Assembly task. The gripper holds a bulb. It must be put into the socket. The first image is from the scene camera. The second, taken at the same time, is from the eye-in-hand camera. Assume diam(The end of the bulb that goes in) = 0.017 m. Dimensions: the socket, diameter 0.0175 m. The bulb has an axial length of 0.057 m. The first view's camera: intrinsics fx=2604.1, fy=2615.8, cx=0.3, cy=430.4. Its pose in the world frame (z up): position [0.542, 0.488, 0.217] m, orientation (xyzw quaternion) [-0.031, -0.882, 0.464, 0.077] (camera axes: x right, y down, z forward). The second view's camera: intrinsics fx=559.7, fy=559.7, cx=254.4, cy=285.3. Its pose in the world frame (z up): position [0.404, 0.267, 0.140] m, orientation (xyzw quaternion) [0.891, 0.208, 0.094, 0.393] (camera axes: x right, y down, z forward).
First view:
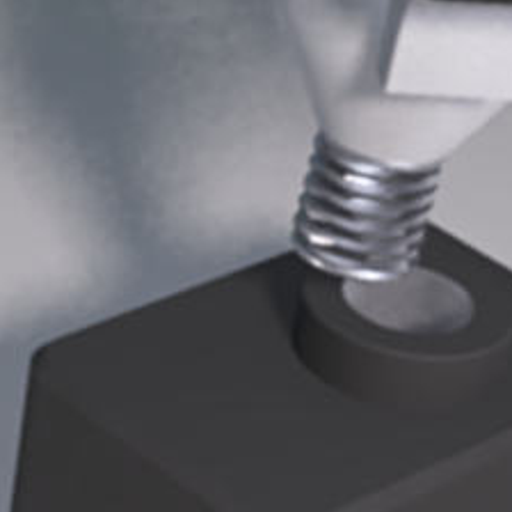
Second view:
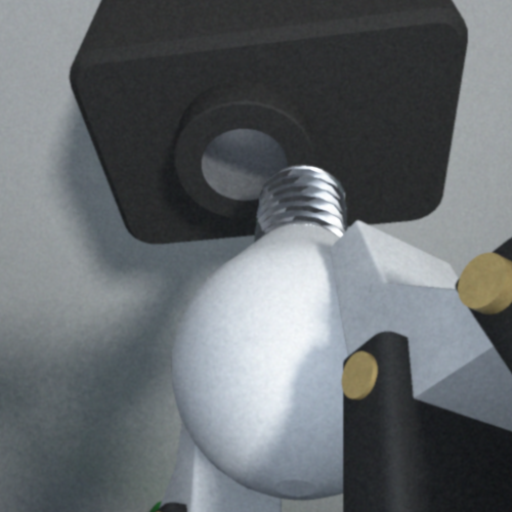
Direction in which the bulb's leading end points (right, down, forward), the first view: [-0.16, 0.84, 0.51]
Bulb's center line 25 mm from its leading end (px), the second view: (299, 295)
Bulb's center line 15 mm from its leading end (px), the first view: (379, 147)
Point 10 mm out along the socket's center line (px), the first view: (423, 232)
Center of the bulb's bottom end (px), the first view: (352, 252)
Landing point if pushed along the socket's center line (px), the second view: (299, 170)
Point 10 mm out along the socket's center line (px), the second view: (243, 197)
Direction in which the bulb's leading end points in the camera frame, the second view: [0.07, -0.74, 0.66]
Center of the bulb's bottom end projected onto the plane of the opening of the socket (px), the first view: (339, 313)
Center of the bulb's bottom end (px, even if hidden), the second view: (301, 198)
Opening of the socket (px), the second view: (244, 166)

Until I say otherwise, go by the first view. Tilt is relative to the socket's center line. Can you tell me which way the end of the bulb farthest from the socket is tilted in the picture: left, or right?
Right
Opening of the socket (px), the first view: (408, 298)

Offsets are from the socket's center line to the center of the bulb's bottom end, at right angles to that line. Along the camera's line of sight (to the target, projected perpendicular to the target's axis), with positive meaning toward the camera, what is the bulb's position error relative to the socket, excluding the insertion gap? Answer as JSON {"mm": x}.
{"mm": 8}

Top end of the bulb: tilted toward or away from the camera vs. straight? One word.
away

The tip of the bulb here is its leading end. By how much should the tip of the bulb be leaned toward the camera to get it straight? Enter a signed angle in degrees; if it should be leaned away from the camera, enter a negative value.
-3°

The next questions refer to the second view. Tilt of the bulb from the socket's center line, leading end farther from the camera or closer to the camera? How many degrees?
0°

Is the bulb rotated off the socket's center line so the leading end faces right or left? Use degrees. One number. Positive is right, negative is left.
+4
